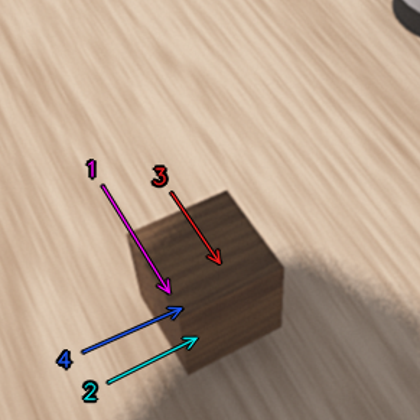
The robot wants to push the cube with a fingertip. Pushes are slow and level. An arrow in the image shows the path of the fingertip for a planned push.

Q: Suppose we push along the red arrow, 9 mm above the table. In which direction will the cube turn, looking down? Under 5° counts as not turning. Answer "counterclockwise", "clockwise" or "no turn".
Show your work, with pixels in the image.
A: The push goes from (171, 192) to (219, 262).
In the image, it goes mostly down.
The center of mass is at (207, 282). Projected to the push's height, it's at (209, 298).
The push's line passes right of the center of mass.
Pushing down, right of the center of mass, turns it clockwise.
Answer: clockwise
